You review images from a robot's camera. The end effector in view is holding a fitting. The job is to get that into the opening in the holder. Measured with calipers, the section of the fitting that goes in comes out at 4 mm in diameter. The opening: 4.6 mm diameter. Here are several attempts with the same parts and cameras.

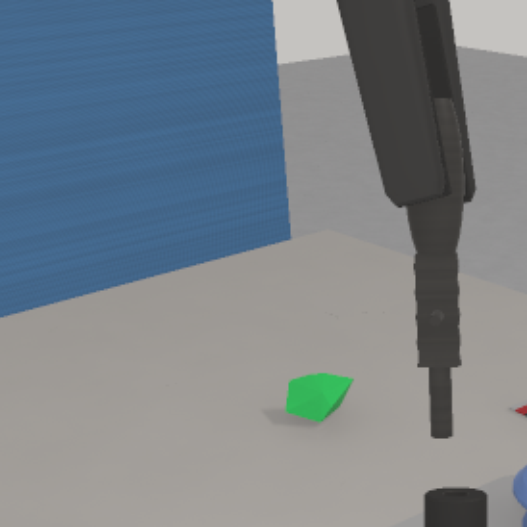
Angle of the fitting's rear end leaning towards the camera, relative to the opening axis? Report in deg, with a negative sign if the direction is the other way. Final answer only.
4
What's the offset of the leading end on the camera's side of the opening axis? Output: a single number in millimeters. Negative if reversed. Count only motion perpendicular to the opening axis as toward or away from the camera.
-0.7
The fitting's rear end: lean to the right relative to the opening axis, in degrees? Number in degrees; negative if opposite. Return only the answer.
-2
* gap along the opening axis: 10.5 mm

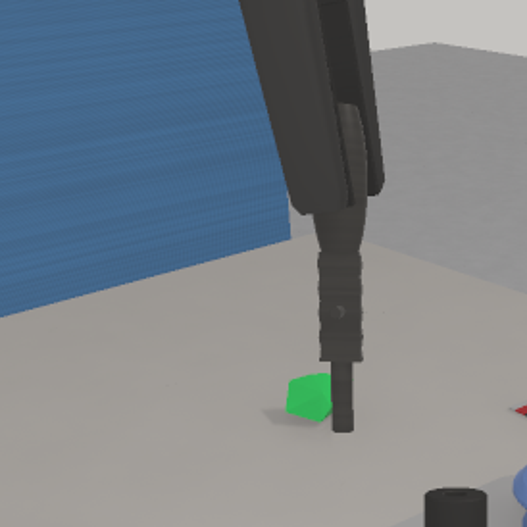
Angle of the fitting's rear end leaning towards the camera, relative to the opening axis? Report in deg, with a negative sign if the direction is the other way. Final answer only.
-1
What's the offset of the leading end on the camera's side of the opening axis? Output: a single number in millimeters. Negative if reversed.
-6.4
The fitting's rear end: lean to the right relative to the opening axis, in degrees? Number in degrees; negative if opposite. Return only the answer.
1
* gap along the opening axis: 10.6 mm
